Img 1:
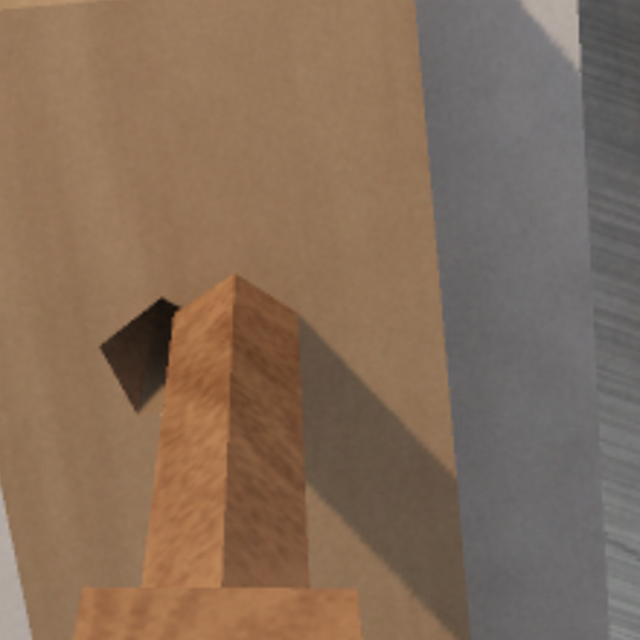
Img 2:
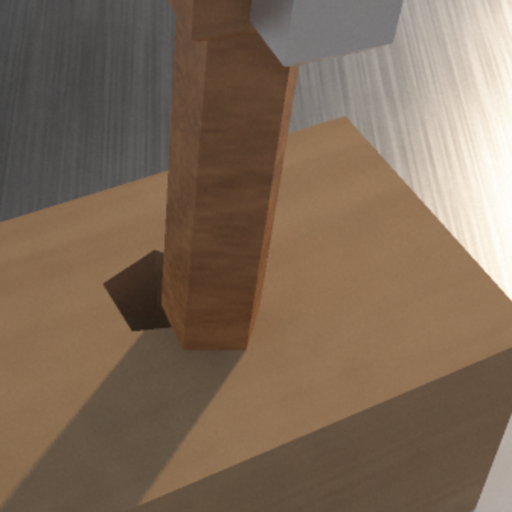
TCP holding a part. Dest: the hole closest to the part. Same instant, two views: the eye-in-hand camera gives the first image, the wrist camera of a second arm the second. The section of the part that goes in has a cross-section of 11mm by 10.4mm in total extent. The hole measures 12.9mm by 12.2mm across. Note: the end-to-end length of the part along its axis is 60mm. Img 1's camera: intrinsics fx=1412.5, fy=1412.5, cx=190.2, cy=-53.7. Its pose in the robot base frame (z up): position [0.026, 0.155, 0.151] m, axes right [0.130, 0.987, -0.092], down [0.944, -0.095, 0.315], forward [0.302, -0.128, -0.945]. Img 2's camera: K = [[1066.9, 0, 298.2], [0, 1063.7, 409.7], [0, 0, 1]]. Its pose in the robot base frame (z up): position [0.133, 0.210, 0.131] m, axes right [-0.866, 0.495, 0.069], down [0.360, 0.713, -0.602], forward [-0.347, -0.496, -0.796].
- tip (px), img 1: [236, 331]
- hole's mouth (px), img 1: [171, 361]
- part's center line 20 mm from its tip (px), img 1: [231, 470]
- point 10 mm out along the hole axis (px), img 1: [159, 432]
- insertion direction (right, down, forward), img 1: [0.09, -0.31, 0.94]
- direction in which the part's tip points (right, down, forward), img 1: [0.05, -0.26, 0.96]
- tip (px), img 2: [212, 317]
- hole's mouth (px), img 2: [162, 291]
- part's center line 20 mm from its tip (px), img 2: [227, 180]
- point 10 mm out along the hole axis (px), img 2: [158, 225]
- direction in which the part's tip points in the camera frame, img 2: [-0.14, 0.58, 0.80]
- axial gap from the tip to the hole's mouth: 0.4 mm
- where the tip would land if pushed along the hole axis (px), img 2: [212, 320]
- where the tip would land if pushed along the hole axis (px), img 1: [236, 328]

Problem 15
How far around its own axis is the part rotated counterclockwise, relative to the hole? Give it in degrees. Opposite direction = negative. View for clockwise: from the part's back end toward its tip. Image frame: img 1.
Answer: -5

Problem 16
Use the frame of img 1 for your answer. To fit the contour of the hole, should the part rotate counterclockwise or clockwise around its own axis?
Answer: counterclockwise

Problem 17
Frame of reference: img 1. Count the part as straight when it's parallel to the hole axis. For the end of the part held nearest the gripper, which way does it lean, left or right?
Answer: right

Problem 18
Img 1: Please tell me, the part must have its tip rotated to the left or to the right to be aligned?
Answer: To the right.

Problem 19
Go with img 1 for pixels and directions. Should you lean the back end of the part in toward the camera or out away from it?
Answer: away

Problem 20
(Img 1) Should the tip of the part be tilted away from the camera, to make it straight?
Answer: No

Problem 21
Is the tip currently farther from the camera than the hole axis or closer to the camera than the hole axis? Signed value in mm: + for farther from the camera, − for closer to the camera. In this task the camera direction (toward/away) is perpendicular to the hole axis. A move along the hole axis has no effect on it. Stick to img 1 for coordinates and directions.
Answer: -4.5

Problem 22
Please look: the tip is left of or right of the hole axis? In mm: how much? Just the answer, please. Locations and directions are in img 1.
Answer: 5.4 mm right

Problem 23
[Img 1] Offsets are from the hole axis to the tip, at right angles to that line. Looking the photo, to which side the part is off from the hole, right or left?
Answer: Right
